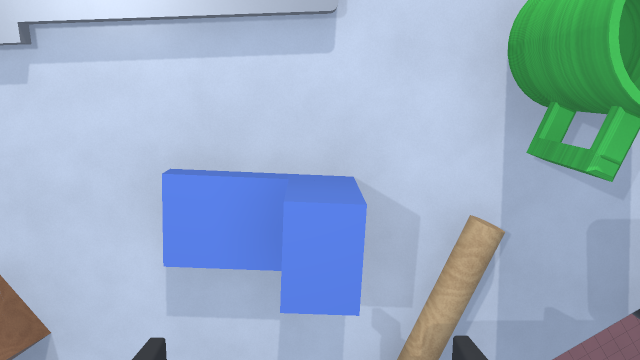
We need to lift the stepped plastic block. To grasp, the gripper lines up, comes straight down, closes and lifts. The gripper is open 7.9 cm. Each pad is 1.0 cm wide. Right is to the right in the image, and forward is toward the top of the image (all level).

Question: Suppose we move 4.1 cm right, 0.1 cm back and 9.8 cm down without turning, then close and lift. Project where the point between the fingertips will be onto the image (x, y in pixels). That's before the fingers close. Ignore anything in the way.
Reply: [396, 242]

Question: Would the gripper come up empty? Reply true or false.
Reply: true
